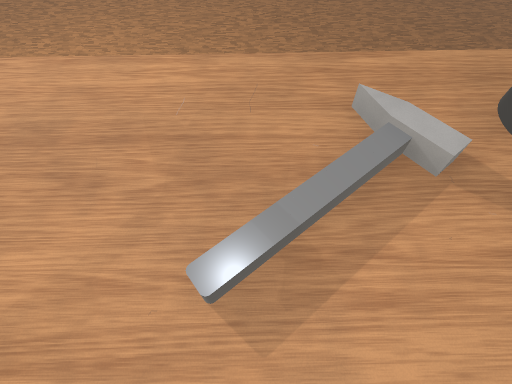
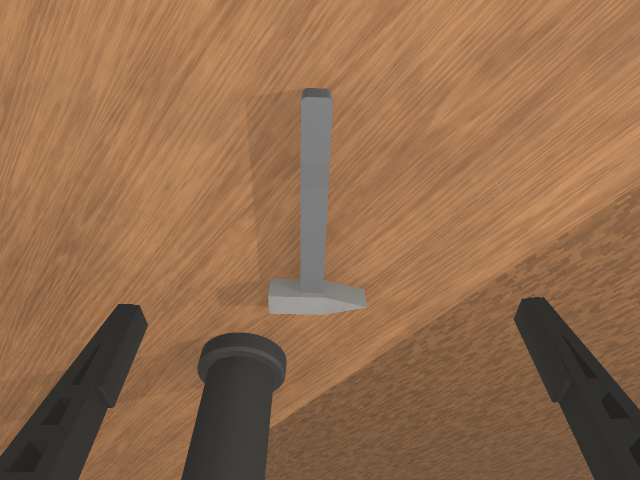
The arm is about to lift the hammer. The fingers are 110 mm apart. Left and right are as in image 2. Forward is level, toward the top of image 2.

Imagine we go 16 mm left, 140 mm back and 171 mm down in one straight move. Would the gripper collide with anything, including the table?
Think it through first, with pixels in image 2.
Path of the gripper's tip: (329, 311) to (304, 269)
Height above the table: 182 mm to 12 mm
Nothing is in the way.
Answer: No
